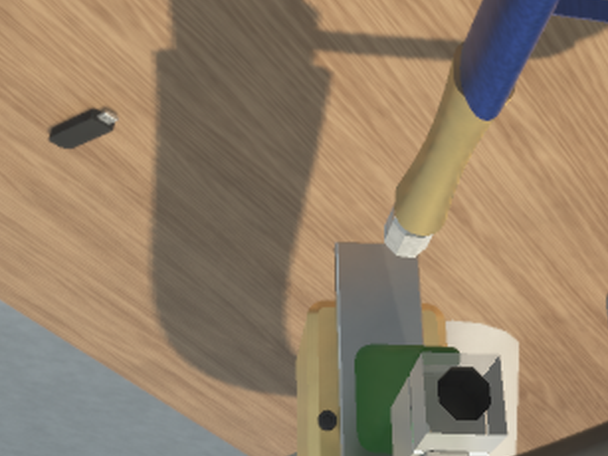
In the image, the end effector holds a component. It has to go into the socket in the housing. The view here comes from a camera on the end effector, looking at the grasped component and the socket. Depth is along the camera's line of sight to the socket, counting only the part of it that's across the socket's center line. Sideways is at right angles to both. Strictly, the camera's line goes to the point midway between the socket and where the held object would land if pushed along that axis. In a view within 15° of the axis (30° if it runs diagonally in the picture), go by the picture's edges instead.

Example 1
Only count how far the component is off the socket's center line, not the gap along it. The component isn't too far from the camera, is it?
Yes, it is.
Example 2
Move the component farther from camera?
No
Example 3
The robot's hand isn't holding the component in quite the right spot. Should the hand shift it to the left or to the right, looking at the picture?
It should shift it to the right.
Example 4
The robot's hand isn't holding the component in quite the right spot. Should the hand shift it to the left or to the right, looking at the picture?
It should shift it to the right.
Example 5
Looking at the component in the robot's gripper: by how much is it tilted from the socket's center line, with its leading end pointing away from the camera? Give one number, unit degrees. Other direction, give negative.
-5
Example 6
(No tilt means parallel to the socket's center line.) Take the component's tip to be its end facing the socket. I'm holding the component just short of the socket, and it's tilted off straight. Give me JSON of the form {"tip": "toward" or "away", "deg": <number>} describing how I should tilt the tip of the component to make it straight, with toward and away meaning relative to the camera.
{"tip": "away", "deg": 5}
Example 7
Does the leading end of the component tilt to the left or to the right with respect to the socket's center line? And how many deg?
left, 1°
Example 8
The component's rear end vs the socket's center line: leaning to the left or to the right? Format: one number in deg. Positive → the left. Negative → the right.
-1
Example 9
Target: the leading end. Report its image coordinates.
[404, 238]
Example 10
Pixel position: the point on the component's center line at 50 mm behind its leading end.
[471, 97]
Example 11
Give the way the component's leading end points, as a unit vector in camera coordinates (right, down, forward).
[-0.08, 0.58, 0.81]
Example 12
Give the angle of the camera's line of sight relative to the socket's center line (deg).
18°
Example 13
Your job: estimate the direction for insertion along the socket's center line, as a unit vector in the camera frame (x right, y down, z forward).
[-0.01, 0.53, 0.85]
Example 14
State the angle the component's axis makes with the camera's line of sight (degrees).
28°
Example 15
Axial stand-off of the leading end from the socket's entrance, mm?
0.5 mm
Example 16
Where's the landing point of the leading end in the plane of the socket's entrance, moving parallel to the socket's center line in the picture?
[404, 239]
